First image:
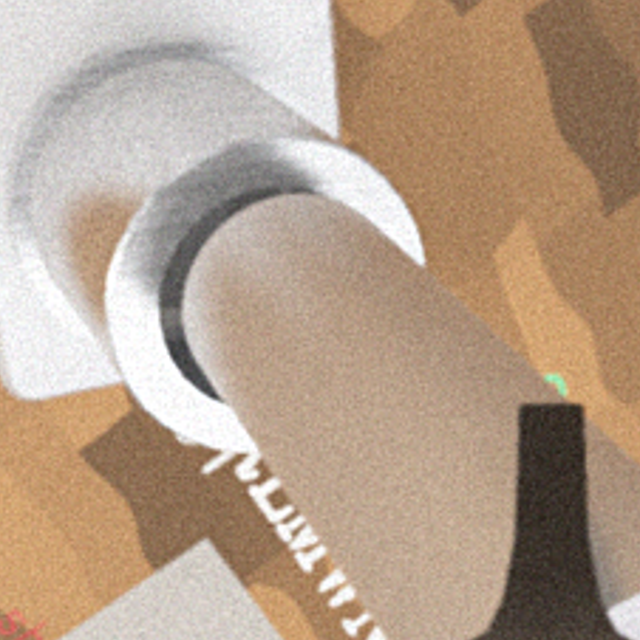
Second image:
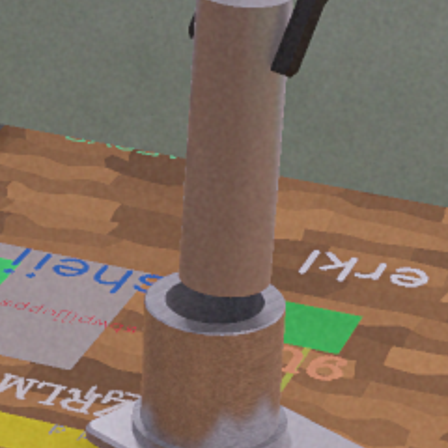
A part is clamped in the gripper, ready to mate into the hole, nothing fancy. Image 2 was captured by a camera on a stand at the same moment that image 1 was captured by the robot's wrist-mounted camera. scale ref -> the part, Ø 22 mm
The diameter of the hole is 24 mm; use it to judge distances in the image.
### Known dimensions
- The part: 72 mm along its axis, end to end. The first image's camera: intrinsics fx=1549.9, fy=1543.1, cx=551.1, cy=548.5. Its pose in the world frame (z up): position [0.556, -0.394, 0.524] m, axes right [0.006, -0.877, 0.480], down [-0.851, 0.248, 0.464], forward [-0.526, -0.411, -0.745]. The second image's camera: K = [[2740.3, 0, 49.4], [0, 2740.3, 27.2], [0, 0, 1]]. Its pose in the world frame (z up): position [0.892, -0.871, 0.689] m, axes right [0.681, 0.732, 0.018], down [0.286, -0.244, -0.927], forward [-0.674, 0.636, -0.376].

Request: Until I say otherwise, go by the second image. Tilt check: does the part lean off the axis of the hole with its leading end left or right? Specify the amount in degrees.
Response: left, 1°

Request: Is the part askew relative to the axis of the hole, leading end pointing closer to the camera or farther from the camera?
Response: closer

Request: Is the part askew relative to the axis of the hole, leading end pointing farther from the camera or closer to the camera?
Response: closer

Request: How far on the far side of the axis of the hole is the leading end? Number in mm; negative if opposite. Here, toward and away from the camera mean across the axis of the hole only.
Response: -1.5

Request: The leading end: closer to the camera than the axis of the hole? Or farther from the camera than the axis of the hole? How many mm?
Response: closer, 1.5 mm
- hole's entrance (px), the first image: (275, 302)
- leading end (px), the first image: (295, 304)
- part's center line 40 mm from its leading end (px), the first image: (458, 492)
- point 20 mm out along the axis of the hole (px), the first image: (351, 377)
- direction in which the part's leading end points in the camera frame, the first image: [-0.44, -0.48, 0.76]
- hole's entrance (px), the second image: (214, 300)
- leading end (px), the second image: (224, 277)
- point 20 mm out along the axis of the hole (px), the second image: (218, 225)
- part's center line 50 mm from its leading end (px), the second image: (238, 81)
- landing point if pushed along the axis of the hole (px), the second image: (223, 303)
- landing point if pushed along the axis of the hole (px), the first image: (270, 280)
